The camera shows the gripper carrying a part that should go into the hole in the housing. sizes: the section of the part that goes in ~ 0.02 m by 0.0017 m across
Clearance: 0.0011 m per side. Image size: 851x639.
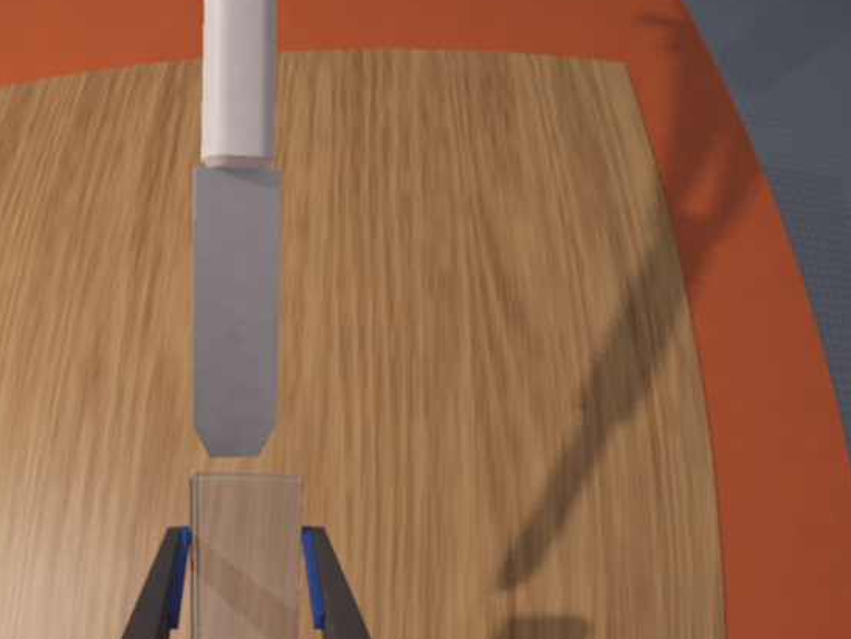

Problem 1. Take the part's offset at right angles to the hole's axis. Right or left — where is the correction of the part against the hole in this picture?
Right

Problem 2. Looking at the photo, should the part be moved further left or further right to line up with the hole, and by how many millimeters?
Further right, 3.0 mm

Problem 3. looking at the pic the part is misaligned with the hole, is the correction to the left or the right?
to the right

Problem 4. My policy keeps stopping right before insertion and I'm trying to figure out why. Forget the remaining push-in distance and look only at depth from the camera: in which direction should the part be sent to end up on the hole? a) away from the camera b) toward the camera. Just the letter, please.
b
